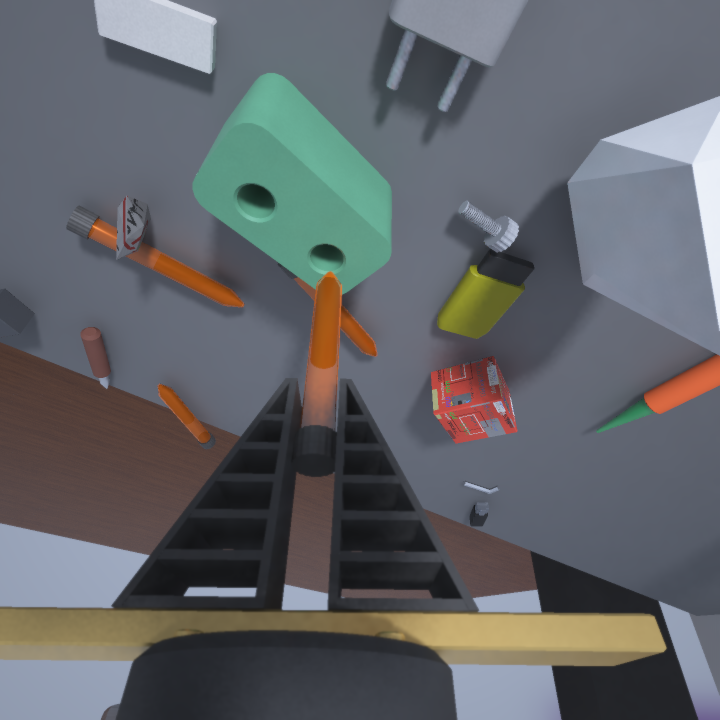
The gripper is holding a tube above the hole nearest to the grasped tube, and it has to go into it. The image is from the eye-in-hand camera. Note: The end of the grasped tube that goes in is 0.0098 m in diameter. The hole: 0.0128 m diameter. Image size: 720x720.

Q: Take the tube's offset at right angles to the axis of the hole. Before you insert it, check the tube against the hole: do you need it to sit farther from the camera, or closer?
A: Closer

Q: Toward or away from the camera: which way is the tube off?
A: Away from the camera

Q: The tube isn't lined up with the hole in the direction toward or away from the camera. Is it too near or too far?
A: Too far

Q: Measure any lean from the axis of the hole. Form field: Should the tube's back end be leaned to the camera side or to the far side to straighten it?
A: The back end should be leaned 5° to the far side.

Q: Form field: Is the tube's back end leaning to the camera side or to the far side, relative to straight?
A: The back end leans 5° to the camera side.

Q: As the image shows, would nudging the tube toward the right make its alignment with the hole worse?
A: Yes

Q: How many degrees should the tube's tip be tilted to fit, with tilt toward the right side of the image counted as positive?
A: 2°
